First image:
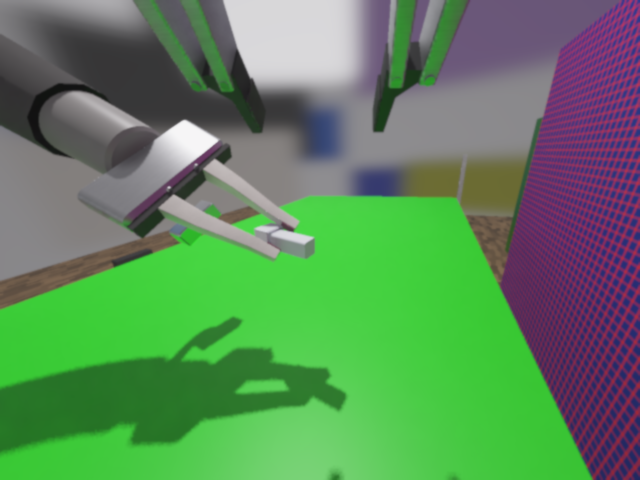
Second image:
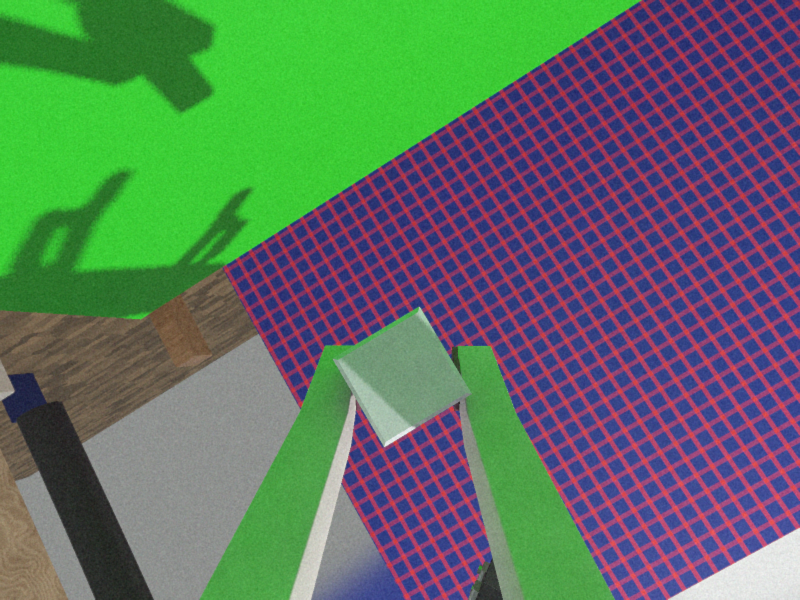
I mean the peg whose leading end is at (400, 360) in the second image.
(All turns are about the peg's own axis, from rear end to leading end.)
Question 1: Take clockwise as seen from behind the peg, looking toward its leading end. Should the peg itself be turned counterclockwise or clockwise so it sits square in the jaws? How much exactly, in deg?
31° clockwise

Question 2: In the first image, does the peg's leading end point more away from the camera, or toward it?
Toward
